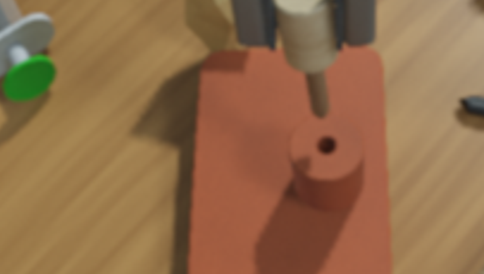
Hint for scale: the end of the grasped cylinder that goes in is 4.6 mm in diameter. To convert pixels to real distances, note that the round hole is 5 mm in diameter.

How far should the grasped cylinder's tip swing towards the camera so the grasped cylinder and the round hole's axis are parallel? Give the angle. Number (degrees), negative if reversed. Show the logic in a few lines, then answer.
Tip at [321, 116]
30 mm back along its center line: [308, 29]
If it were straight, that would be at [315, 48]
The difference has a component of 20.3 px further from the camera
At about 4.03 px/mm, that's 20.3 / 4.03 = 5.0 mm
Its top leans asin(5.0 / 30) = 10° that way, so its tip points nearer to the camera
Answer: -10
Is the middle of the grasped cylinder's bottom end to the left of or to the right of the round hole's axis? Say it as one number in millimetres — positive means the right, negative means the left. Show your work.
Tip at [321, 116], round hole at [326, 145]
Gap along the axis ≈ 7.6 mm
Pushed straight in, it lands at [323, 130]
Its miss has a component of 2.1 px to the left
Scale that way ≈ 4.1 px/mm
Offset = 2.1 / 4.1 = 0.5 mm
Answer: -0.5
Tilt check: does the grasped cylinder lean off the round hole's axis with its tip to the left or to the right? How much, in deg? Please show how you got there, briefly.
Tip at [321, 116]
30 mm back along its center line: [308, 29]
If it were straight, that would be at [315, 48]
The difference has a component of 5.8 px to the left
At about 4.84 px/mm, that's 5.8 / 4.84 = 1.2 mm
Its top leans asin(1.2 / 30) = 2° that way, so its tip points to the right
Answer: right, 2 degrees
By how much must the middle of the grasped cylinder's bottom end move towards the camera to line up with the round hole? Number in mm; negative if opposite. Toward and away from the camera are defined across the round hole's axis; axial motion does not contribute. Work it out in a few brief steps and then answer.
Tip at [321, 116], round hole at [326, 145]
Gap along the axis ≈ 7.6 mm
Pushed straight in, it lands at [323, 130]
Its miss has a component of 14.8 px further from the camera
Scale that way ≈ 3.67 px/mm
Offset = 14.8 / 3.67 = 4.0 mm
Answer: 4.0
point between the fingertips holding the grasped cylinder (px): [307, 37]
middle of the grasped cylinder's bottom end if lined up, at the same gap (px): [325, 131]
